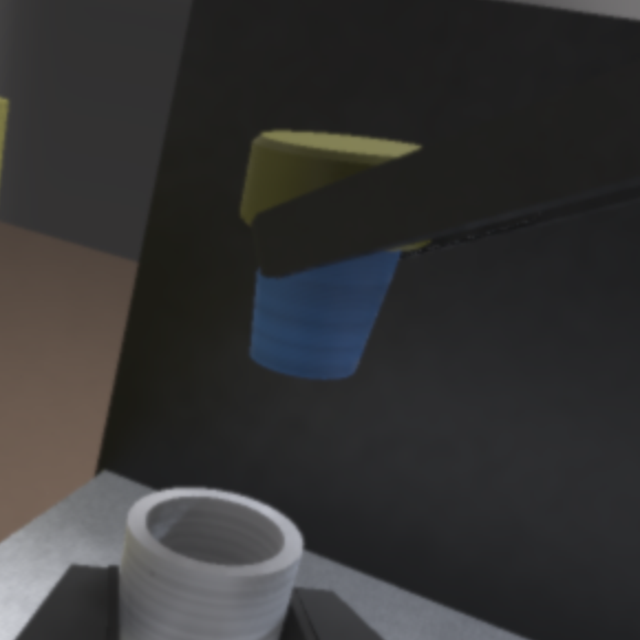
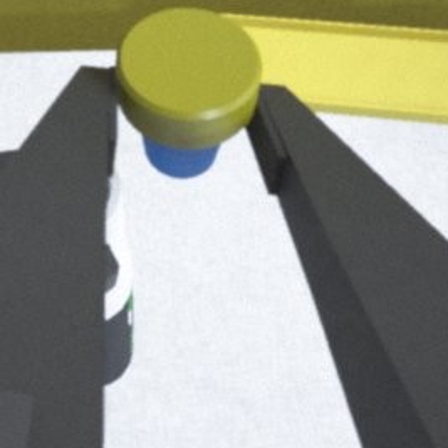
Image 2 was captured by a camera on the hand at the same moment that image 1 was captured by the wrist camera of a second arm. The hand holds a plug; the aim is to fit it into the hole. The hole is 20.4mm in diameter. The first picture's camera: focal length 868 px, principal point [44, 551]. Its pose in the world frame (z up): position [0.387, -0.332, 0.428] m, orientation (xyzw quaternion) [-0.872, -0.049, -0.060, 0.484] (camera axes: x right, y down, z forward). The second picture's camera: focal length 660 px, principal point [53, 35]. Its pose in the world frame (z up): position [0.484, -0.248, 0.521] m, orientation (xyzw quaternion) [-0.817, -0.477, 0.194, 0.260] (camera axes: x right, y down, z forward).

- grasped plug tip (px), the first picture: [302, 360]
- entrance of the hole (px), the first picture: [214, 528]
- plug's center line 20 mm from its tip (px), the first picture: [333, 228]
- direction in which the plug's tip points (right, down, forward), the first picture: [-0.07, 0.85, 0.52]
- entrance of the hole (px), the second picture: [70, 187]
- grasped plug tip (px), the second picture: [180, 146]
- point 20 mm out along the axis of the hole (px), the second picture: [63, 143]
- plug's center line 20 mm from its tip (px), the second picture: [184, 92]
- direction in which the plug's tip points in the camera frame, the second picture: [0.10, 0.67, 0.74]
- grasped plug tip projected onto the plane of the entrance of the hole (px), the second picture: [176, 189]
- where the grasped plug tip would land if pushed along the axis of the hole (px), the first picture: [276, 469]
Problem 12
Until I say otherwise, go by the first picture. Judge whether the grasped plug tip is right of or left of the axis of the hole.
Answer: right
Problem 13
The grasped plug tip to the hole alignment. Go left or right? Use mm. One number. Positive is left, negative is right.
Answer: 7.3
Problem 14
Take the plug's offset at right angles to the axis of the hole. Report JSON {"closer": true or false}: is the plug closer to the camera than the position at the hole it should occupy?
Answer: {"closer": false}
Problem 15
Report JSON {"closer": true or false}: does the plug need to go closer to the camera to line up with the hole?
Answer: {"closer": true}
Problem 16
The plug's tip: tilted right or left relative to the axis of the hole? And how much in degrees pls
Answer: 0°
